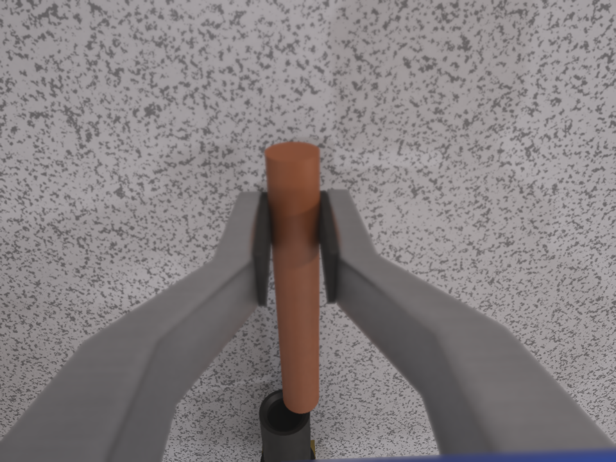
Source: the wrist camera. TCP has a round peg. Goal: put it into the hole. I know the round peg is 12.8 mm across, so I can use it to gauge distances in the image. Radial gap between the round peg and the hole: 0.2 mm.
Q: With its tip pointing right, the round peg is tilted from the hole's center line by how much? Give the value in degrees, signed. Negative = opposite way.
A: +0.5
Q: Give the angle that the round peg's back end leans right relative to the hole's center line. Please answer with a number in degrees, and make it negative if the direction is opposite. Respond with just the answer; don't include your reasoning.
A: -0.5
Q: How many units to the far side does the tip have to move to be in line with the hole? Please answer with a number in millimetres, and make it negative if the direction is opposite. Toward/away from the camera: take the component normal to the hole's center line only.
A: +1
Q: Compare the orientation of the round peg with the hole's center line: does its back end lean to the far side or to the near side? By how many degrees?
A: near side, 1.3°
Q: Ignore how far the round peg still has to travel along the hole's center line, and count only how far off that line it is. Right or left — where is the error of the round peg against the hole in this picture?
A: Right
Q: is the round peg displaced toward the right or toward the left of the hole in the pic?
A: toward the right
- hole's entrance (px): (284,411)
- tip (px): (301,396)
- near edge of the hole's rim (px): (285,427)
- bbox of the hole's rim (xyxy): [266, 395, 302, 427]
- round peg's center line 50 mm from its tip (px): (297,289)
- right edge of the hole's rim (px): (302,409)
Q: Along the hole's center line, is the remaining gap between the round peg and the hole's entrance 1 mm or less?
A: no
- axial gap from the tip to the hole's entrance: 8 mm
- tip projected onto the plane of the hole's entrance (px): (301,411)
